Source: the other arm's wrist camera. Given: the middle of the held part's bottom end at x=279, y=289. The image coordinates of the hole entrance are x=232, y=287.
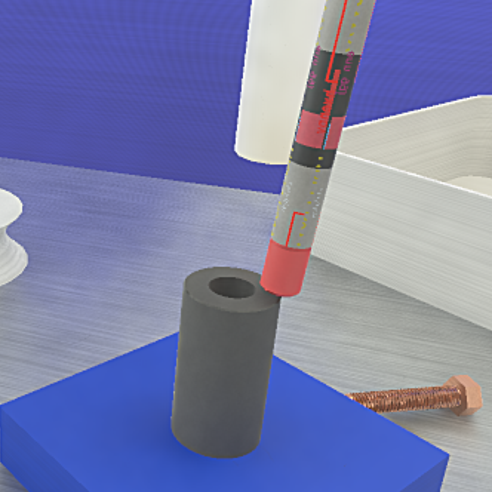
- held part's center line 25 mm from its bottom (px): x=300, y=203
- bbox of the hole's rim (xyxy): [208, 276, 255, 298]
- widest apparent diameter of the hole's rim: 48 px
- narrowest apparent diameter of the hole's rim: 21 px
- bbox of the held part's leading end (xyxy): [263, 282, 295, 297]
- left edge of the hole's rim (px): x=208, y=283
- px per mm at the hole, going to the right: 3.7
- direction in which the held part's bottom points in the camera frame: [-0.11, 0.92, 0.39]
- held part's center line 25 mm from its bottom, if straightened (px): x=292, y=203
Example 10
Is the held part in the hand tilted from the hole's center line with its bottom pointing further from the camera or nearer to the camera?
nearer
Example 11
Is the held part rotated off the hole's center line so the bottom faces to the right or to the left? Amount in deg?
4.9° left
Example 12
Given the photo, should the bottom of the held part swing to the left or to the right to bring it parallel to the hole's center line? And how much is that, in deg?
4.9° right
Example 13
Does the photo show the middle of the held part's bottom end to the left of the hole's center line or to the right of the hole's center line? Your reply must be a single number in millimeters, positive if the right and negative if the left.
+12.5
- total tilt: 5.2°
